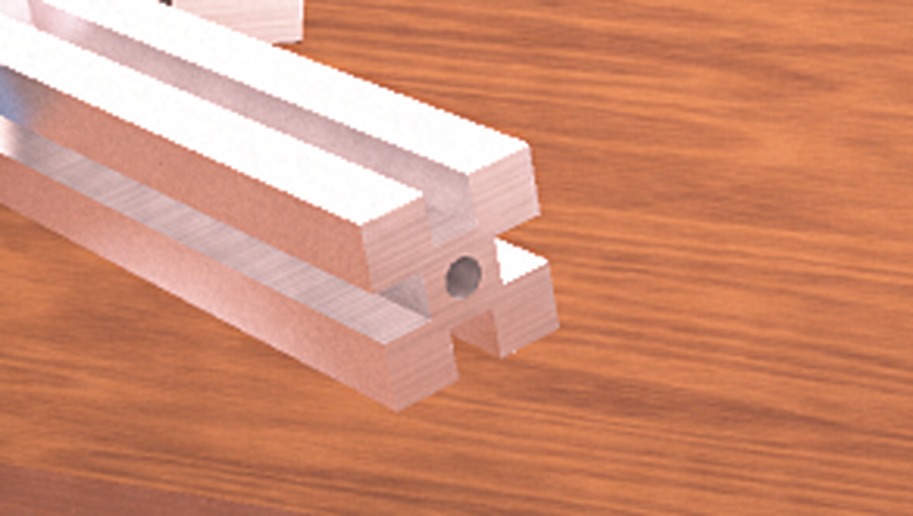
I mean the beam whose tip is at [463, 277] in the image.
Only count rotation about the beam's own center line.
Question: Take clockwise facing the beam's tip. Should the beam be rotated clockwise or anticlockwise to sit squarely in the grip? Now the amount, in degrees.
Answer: clockwise, 17 deg
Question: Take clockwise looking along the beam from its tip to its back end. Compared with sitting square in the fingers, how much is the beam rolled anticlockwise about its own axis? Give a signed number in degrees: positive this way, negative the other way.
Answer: 17
